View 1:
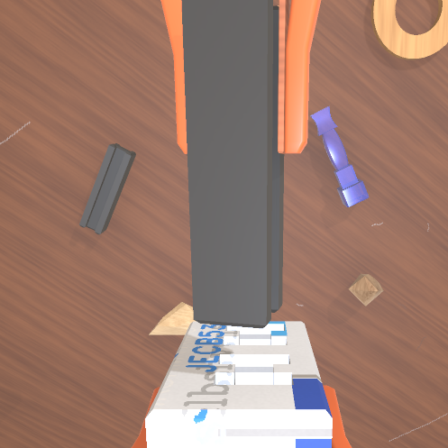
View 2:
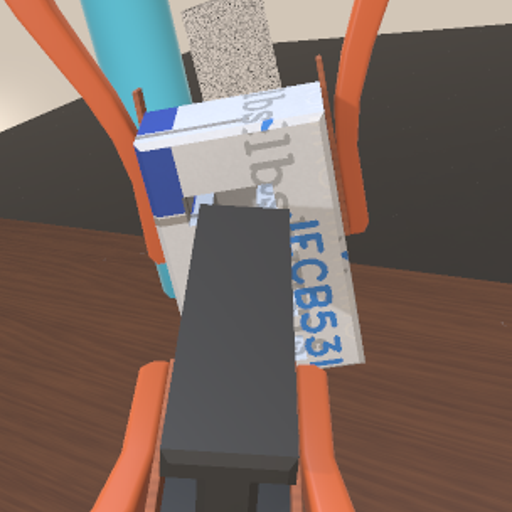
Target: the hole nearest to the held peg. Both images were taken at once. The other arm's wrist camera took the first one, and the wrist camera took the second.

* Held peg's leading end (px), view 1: (240, 316)
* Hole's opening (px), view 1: (253, 368)
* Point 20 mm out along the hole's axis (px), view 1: (253, 284)
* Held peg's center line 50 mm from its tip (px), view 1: (237, 60)
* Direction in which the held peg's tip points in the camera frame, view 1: [0.00, 0.97, 0.24]
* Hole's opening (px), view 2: (235, 230)
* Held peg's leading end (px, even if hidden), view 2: (242, 242)
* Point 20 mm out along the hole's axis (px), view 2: (231, 287)
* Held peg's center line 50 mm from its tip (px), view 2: (229, 446)
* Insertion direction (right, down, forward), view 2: [0.03, -0.46, 0.89]
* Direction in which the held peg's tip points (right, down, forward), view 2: [0.03, -0.46, 0.89]
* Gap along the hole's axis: 1.42 cm
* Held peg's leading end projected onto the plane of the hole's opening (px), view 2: (244, 204)
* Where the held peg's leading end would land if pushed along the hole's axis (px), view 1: (241, 377)
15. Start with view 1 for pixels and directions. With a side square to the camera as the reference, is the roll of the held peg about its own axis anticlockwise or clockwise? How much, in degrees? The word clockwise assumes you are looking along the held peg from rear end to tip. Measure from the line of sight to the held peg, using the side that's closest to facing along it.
Clockwise, 17°
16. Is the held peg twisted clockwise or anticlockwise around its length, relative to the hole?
Clockwise
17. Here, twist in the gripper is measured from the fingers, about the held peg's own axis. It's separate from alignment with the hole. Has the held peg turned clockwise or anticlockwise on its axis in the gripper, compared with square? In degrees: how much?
Clockwise, 3°
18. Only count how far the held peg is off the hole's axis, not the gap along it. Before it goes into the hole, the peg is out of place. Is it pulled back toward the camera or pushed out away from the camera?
Pulled back
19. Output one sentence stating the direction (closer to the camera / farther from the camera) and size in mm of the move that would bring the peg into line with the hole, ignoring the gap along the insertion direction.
Move it 5.0 mm farther from the camera.
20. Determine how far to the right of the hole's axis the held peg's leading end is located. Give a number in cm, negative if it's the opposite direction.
-0.29
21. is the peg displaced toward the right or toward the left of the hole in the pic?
toward the left
